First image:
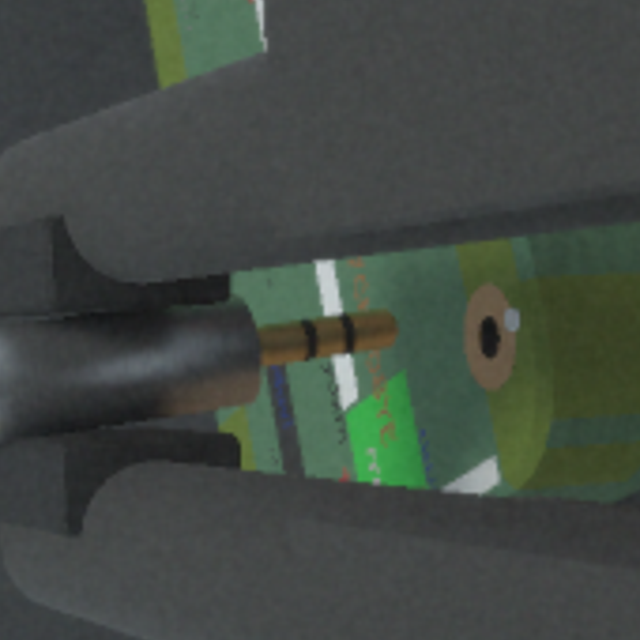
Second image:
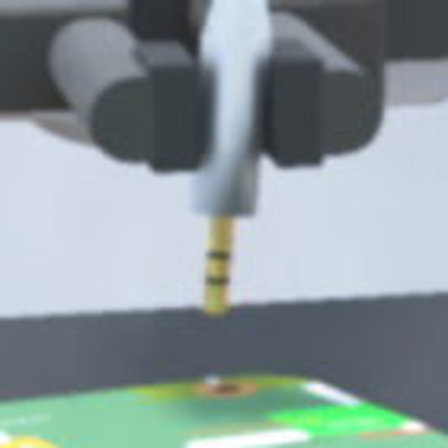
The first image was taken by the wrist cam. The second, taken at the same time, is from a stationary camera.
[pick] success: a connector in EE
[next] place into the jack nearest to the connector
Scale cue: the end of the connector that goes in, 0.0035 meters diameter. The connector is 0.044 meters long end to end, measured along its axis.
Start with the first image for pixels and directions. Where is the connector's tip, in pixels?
x=391, y=326
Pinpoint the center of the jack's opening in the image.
x=489, y=337
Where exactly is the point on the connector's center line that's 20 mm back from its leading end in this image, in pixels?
x=173, y=359
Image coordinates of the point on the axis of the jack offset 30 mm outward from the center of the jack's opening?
x=170, y=354
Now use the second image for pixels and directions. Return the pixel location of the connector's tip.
x=214, y=312
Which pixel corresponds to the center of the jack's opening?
x=226, y=389
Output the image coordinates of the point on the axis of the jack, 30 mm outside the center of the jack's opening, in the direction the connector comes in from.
x=224, y=171
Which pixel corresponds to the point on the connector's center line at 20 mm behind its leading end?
x=226, y=167
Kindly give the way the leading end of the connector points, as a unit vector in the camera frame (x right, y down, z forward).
[-0.06, 0.94, 0.32]
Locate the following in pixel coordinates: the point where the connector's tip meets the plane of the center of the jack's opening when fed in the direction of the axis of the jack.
x=215, y=386
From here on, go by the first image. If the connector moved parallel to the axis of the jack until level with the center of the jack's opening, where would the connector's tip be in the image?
x=498, y=321
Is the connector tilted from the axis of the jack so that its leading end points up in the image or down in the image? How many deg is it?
5° up
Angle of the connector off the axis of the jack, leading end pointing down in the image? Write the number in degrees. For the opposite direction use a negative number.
-5
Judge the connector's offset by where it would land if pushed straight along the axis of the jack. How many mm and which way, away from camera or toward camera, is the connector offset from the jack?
2 mm toward the camera.
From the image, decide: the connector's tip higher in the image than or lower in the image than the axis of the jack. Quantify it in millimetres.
1 mm higher
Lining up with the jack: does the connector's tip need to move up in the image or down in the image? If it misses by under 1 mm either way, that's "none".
Down
